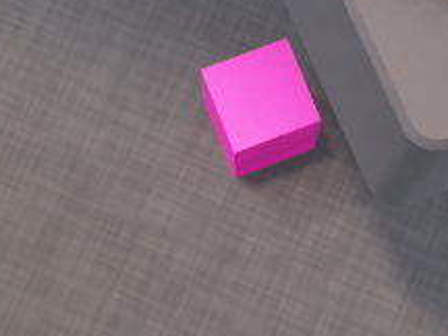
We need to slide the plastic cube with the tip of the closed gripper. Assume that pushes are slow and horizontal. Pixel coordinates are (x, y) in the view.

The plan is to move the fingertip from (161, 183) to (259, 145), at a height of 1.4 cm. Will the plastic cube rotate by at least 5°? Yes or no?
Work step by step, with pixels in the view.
In the view, it goes mostly right.
The center of mass is at (259, 111).
The push's line passes below the center of mass.
Pushing right, below the center of mass, turns it counterclockwise.
Answer: Yes
